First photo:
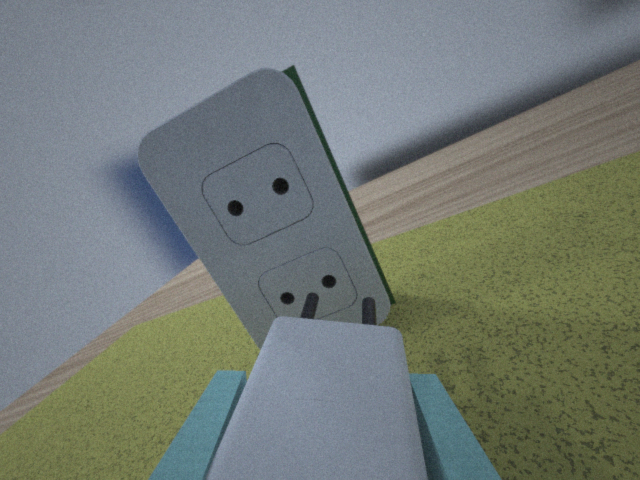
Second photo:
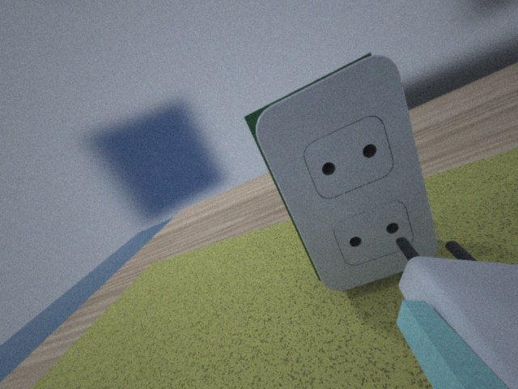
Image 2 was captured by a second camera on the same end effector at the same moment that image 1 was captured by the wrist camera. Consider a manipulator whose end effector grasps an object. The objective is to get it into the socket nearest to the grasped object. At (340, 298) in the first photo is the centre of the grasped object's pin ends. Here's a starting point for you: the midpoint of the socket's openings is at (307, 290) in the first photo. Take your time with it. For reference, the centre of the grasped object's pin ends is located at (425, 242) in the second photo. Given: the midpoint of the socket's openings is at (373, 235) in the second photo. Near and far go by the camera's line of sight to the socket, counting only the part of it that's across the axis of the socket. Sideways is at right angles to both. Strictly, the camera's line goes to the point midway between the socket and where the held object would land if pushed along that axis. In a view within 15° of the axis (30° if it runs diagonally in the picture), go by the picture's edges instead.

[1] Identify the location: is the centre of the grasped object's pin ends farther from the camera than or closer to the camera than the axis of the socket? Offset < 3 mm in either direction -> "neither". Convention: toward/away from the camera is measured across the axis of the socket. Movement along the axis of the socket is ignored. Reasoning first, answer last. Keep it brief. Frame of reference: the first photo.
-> The first photo: tip at (340, 298), socket at (307, 290)
The second photo: tip at (425, 242), socket at (373, 235)
Let g be the gap along the axis, d the offset away from the first photo's camera, and s the offset to the right in the first photo
s ≈ 12.3 mm
In the first photo it looks 1.5 mm out along the axis: 0.5 g + 0.86 d - 0.1 s = 1.5
In the second photo it looks -12.8 mm across the axis (down is positive): 0.74 d - 0.67 s = -12.8
Solving: g = 16.1 mm, d = -6.2 mm
So: closer
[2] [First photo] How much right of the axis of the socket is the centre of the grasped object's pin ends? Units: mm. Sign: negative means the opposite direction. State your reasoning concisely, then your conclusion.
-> Tip at (340, 298), socket at (307, 290)
Gap along the axis ≈ 16.1 mm
Pushed straight in, it lands at (338, 277)
Its miss has a component of 30.1 px right
Scale that way ≈ 2.46 px/mm
Offset = 30.1 / 2.46 = 12.2 mm
So: 12.2
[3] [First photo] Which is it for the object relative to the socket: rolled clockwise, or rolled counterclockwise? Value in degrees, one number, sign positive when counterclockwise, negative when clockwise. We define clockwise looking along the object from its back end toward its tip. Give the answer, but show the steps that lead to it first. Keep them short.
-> Across its tip, its midline runs from (307, 296) to (374, 301)
Matched to the socket, that would run from (310, 307) to (372, 289)
So it's rolled about 25° clockwise
So: -25
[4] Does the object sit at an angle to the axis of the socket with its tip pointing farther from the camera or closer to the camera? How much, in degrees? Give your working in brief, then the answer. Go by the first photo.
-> Tip at (340, 298)
30 mm back along its center line: (330, 380)
If it were straight, that would be at (347, 369)
The difference has a component of 13.7 px farther from the camera
At about 3.35 px/mm, that's 13.7 / 3.35 = 4.1 mm
Its back end leans asin(4.1 / 30) = 8° that way, so its tip points closer to the camera
So: 8 degrees closer
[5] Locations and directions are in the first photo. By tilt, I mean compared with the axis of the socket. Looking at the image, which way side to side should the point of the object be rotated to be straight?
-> Left
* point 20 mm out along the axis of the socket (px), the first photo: (303, 320)
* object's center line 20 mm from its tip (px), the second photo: (459, 280)
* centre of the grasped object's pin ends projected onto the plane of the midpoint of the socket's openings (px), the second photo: (401, 224)
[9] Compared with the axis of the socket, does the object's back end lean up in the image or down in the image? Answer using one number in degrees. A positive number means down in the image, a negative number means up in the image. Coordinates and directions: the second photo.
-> 11
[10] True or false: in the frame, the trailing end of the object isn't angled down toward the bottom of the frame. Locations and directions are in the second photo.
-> False
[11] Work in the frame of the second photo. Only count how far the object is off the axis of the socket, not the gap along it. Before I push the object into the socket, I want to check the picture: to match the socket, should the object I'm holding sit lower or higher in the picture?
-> lower
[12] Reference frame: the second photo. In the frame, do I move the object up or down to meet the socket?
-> down
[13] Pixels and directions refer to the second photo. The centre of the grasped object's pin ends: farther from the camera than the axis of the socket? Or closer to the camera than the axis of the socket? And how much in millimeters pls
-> 6.0 mm farther
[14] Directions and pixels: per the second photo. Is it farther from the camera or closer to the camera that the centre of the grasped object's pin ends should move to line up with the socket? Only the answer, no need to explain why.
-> closer
